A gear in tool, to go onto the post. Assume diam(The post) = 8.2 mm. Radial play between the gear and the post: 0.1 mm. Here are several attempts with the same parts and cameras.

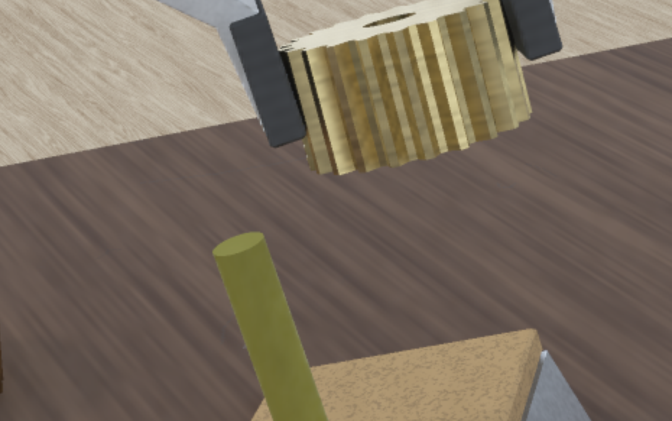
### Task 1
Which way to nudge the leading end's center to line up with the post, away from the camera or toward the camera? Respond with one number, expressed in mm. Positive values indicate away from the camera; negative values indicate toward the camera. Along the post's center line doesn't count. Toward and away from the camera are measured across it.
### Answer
-1

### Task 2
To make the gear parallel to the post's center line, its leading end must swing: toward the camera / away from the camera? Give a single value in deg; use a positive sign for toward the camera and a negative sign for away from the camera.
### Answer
-7

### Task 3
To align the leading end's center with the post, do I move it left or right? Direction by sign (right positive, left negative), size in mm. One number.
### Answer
-31

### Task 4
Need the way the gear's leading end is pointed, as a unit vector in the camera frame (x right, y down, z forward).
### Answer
[0.26, 0.96, 0.13]

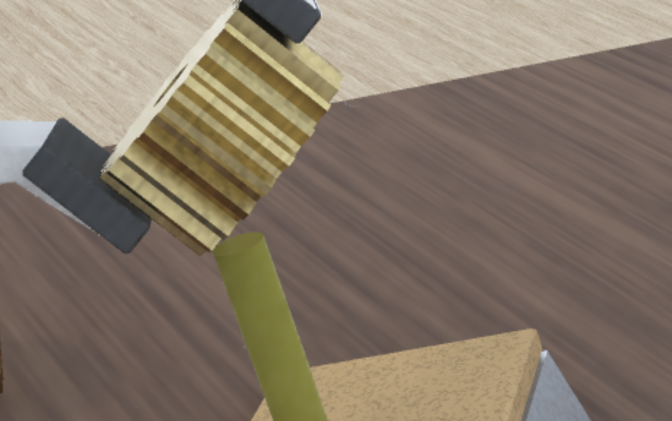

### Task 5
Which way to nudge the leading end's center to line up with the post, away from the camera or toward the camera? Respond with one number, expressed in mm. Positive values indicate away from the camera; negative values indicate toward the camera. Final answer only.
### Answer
2

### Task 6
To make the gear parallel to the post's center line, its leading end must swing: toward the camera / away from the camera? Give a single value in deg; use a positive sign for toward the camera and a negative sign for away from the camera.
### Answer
-7

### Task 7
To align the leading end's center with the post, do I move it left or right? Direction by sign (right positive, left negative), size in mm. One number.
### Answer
-9

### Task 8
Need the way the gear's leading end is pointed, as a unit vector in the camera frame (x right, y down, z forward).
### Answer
[0.78, 0.62, 0.13]

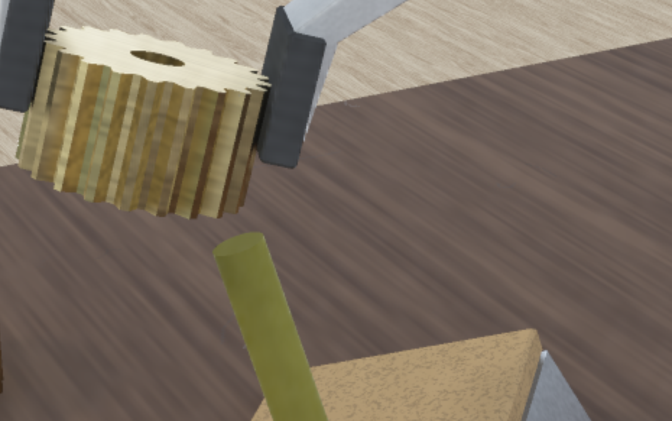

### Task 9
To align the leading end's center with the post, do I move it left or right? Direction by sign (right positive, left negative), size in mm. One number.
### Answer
12

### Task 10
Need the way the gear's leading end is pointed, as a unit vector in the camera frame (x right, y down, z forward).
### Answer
[-0.23, 0.95, 0.19]

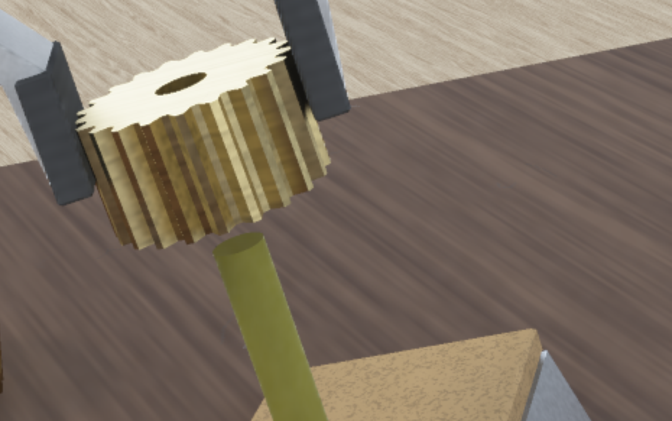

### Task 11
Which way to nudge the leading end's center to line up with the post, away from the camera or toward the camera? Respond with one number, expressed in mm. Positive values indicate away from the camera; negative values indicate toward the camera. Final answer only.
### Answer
-3

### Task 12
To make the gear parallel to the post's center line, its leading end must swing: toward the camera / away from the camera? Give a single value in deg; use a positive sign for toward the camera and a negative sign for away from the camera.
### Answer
1

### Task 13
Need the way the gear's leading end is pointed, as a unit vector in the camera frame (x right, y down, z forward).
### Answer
[0.32, 0.91, 0.26]

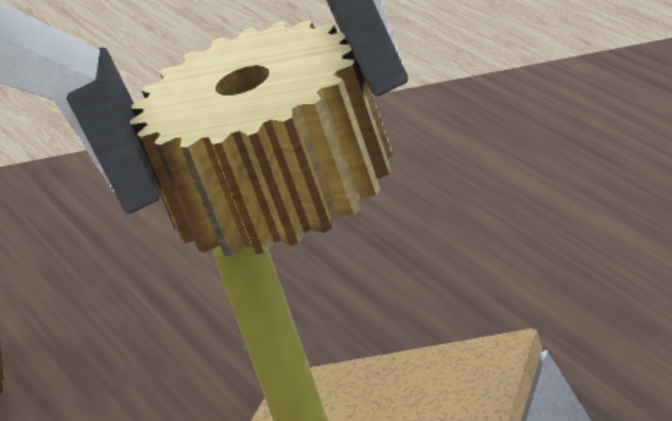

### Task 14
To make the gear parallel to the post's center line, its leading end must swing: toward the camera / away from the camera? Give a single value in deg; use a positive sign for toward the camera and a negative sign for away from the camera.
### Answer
12

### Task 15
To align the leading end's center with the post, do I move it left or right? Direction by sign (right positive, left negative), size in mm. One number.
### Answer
-9

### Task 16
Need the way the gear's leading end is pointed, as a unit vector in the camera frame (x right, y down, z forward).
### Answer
[0.30, 0.84, 0.45]

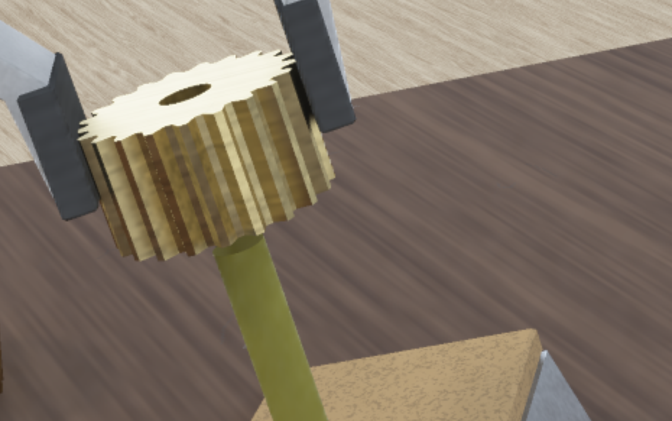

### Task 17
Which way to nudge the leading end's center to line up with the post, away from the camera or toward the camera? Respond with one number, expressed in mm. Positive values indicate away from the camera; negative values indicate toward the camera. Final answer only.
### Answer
0

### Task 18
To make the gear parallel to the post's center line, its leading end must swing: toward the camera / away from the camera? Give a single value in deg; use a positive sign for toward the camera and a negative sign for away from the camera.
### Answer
0

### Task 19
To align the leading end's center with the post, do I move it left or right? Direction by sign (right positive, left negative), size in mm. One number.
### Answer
0

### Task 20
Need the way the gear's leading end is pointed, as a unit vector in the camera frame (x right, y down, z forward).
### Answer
[0.31, 0.92, 0.25]

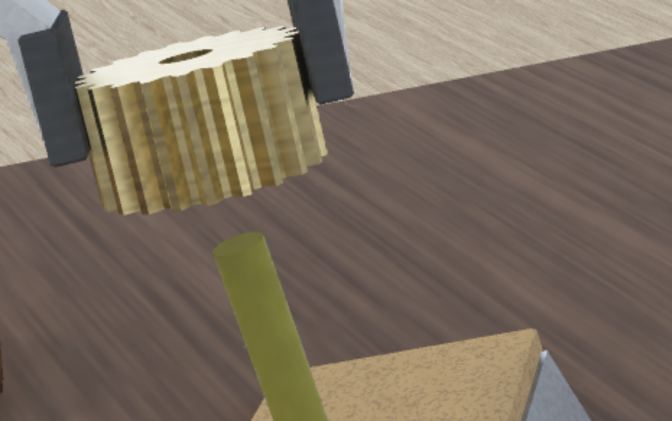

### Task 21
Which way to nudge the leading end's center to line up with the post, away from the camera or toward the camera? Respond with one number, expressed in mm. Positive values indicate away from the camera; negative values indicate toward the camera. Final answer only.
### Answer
0

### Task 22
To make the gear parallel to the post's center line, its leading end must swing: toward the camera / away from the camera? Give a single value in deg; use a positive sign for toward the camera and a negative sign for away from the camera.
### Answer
-4

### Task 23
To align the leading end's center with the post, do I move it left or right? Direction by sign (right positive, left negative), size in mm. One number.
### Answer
0

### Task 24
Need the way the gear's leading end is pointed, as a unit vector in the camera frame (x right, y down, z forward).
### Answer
[0.22, 0.96, 0.18]

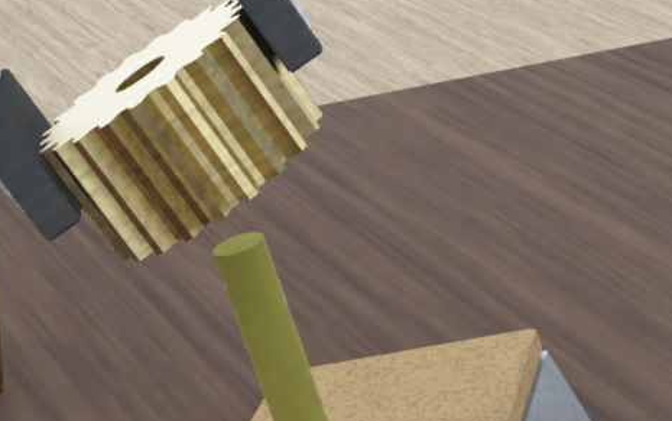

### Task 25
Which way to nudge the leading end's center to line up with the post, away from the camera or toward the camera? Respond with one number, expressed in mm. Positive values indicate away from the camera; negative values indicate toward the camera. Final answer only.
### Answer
18

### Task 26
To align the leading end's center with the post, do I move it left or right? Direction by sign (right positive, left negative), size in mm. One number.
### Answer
0

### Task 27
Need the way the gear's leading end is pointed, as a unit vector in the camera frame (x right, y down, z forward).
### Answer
[0.56, 0.79, 0.24]
